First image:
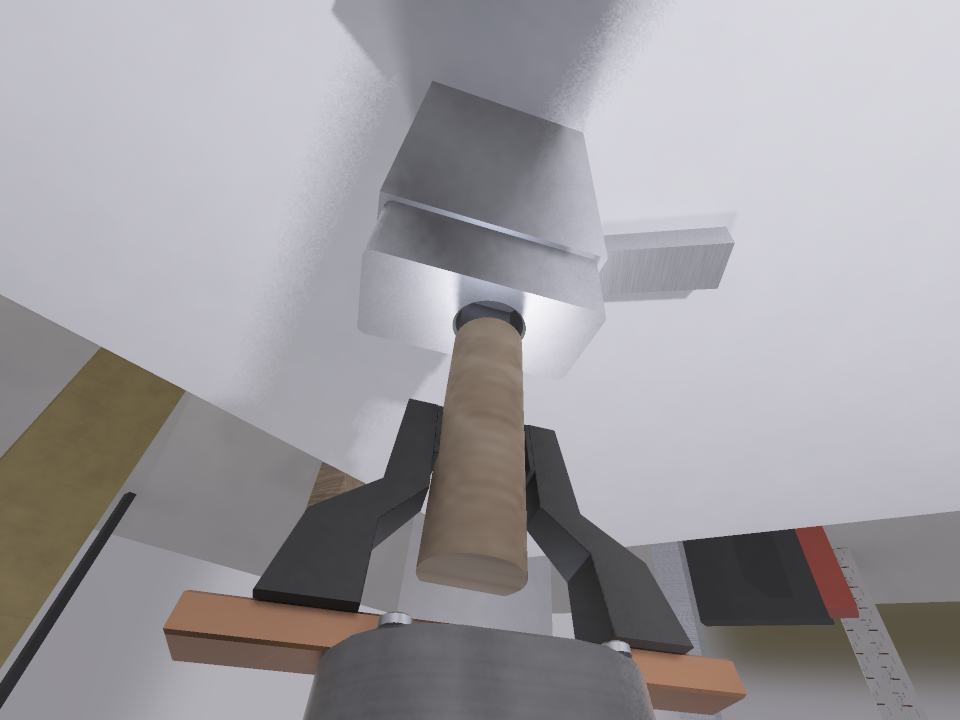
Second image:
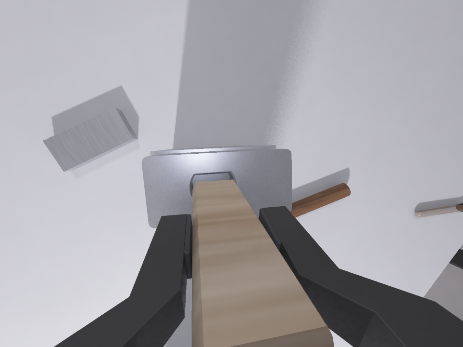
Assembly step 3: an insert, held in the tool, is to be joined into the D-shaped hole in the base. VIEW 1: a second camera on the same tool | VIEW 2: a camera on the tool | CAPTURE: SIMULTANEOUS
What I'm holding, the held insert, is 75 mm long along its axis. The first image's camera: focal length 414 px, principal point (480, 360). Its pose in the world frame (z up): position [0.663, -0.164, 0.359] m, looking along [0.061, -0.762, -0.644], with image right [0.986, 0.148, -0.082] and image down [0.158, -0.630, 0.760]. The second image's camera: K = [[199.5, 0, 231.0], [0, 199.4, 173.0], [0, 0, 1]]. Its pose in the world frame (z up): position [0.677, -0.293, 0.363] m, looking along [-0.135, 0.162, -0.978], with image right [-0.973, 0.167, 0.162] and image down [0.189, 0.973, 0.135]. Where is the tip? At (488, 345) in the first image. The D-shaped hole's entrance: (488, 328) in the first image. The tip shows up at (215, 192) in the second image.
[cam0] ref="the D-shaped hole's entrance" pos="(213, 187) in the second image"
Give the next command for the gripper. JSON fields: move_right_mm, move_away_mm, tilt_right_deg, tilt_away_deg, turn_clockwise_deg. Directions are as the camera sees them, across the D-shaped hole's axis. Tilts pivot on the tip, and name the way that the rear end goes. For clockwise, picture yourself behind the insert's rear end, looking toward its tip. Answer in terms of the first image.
{"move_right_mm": -0.3, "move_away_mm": 1.2, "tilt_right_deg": -1, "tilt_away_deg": 8, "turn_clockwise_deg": -1}
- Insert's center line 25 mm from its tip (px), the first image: (484, 398)
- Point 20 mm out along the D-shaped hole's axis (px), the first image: (484, 372)
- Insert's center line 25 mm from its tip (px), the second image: (222, 216)
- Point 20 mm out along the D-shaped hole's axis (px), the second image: (216, 195)
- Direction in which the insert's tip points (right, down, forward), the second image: [-0.18, -0.27, 0.94]
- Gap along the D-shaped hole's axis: 9.0 mm
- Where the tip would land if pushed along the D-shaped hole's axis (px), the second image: (213, 189)
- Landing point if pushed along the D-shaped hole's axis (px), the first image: (489, 326)
